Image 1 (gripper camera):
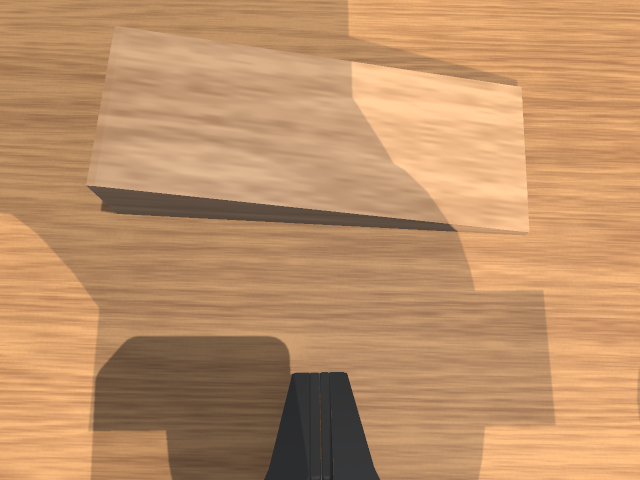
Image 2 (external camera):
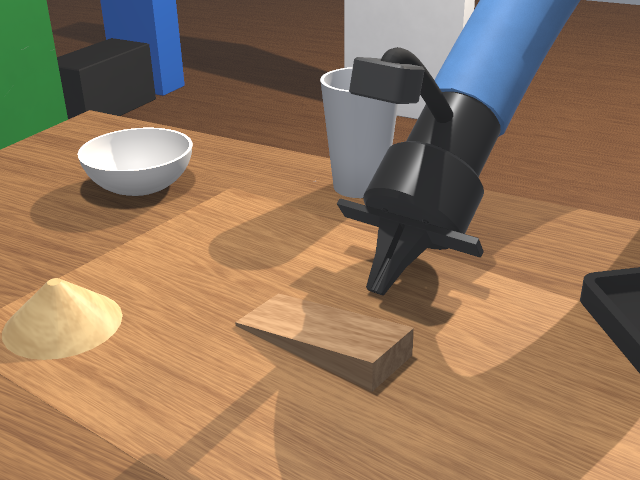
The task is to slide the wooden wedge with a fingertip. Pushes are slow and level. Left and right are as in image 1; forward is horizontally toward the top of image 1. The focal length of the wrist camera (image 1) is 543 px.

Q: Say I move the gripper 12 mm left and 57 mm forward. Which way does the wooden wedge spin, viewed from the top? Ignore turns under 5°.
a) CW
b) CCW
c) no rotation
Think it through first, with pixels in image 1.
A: The push goes from (319, 376) to (277, 168).
In image 1, it goes mostly up.
The center of mass is at (273, 136). Projected to the push's height, it's at (274, 141).
The push's line passes through the center of mass.
Pushing up, through the center of mass, slides it with almost no turn.
Answer: c
